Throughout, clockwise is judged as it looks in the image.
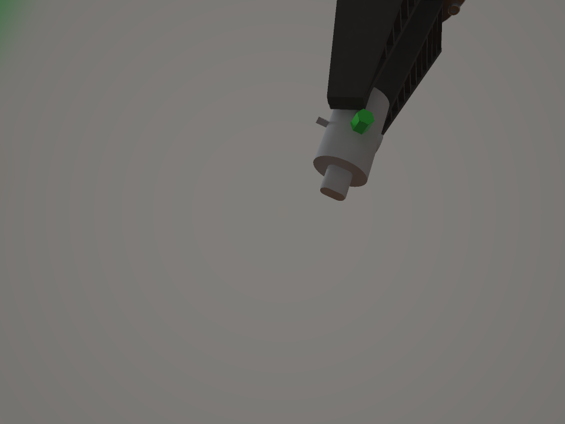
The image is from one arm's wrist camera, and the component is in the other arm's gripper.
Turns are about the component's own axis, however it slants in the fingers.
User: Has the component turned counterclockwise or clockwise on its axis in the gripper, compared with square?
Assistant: Clockwise
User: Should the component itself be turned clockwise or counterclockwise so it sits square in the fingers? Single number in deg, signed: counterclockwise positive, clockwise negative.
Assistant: 31
